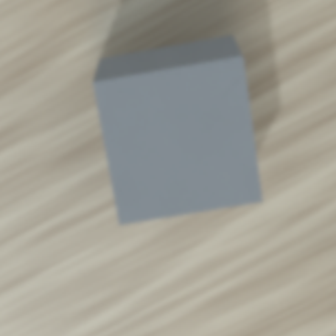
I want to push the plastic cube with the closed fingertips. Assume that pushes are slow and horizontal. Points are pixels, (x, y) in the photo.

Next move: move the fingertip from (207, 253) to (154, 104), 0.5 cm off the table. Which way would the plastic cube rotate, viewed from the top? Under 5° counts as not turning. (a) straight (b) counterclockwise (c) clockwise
c
